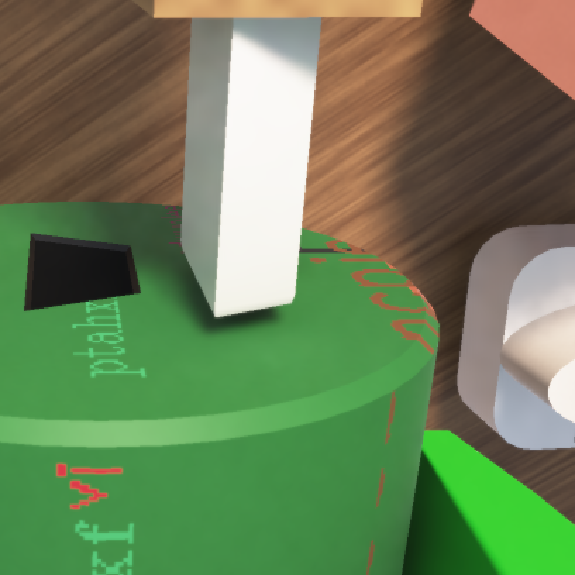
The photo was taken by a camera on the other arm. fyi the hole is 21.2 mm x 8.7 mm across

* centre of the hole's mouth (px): [81, 267]
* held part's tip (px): [236, 280]
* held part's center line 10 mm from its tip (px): [245, 156]
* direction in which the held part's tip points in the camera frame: [0.00, 0.91, 0.41]
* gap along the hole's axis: 1.9 mm
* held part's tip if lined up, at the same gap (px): [81, 246]
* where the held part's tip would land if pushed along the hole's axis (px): [234, 303]

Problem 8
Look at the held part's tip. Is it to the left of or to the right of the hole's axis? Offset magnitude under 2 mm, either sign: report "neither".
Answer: right

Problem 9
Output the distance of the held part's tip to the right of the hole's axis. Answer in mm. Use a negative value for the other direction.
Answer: 13.1

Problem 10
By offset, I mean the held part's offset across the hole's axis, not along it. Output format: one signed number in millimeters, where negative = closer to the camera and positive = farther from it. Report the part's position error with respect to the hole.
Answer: -8.2

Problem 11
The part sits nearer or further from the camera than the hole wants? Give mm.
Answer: Nearer, 8.2 mm.

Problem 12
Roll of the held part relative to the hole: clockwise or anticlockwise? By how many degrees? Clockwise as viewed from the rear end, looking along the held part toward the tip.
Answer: 2 degrees anticlockwise

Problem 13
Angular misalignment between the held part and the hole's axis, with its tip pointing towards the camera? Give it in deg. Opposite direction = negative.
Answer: 0
